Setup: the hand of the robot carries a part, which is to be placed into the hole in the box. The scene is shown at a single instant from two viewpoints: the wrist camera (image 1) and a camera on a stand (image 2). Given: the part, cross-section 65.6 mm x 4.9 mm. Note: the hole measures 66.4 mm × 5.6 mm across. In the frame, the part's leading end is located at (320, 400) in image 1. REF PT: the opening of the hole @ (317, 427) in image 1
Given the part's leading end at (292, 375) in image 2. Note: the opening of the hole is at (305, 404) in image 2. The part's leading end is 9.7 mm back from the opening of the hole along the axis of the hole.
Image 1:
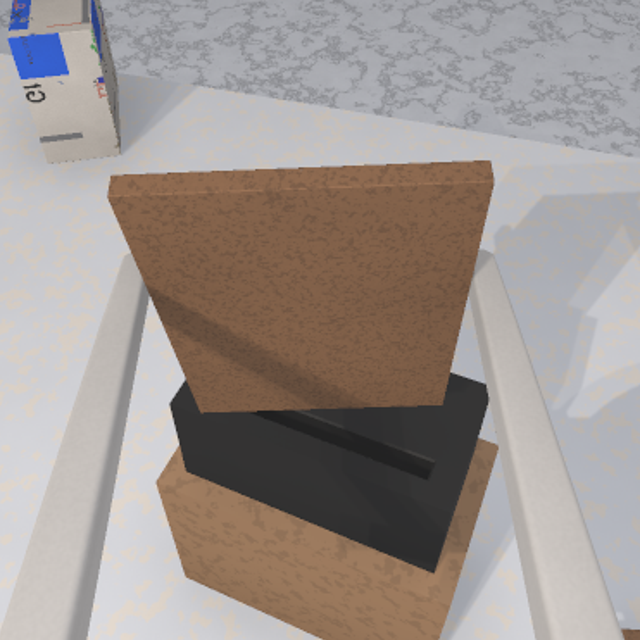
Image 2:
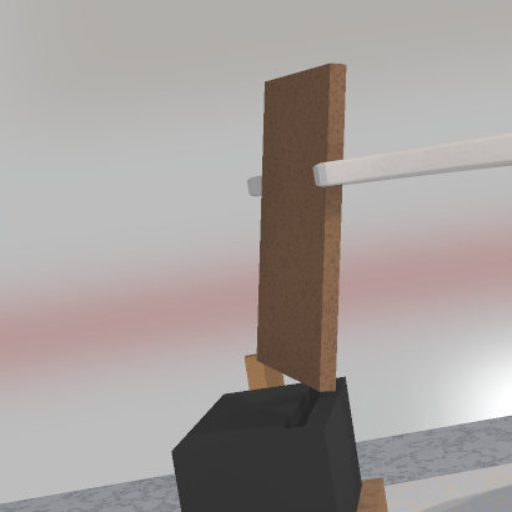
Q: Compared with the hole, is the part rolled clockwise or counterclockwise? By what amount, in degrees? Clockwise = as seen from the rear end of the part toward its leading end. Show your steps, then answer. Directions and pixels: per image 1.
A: Across its leading end, its midline runs from (201, 404) to (441, 397)
Matched to the hole, that would run from (214, 360) to (435, 444)
So it's rolled about 24° counterclockwise
Answer: counterclockwise, 24°
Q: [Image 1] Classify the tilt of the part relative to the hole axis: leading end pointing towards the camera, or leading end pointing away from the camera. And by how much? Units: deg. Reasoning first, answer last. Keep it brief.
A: If it were straight, the part would be seen about 34° from end-on
It's seen about 24° from end-on
Its rear end leans 34 - 24 = 10° towards the camera, so its leading end points away from the camera
Answer: away, 10°
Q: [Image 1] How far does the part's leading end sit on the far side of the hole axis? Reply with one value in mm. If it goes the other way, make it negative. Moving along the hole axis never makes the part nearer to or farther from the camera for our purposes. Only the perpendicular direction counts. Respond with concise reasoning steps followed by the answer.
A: Image 1: leading end at (320, 400), hole at (317, 427)
Image 2: leading end at (292, 375), hole at (305, 404)
Let g be the gap along the axis, d the offset away from image 1's camera, and s the offset to the right in image 1
s ≈ 0.9 mm
In image 1 it looks 7.2 mm out along the axis: 0.53 g + 0.85 d = 7.2
In image 2 it looks 9.6 mm out along the axis: 0.98 g - 0.05 d + 0.17 s = 9.6
Solving: g = 9.8 mm, d = 2.4 mm
Answer: 2.4
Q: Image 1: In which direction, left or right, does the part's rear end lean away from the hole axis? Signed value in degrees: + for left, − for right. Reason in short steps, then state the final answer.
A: Leading end at (320, 400)
50 mm back along its center line: (312, 307)
If it were straight, that would be at (322, 275)
The difference has a component of 9.7 px left
At about 4.51 px/mm, that's 9.7 / 4.51 = 2.2 mm
Its rear end leans asin(2.2 / 50) = 3° that way, so its leading end points right
Answer: 3
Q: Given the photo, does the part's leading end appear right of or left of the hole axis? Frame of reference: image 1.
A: right
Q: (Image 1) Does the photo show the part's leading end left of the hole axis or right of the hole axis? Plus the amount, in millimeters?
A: right, 0.9 mm
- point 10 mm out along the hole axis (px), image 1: (317, 407)
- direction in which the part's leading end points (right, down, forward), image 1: [0.04, 0.55, 0.84]
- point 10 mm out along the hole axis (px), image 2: (300, 373)
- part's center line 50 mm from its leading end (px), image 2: (297, 214)
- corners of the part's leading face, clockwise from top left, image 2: (256, 360), (270, 360), (335, 391), (319, 392)
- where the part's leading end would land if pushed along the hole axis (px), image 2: (297, 405)
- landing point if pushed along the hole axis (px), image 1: (320, 420)
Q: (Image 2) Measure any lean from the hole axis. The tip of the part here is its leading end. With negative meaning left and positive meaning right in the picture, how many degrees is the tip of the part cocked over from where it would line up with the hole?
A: -10°
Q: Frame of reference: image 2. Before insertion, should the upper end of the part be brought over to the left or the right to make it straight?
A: left
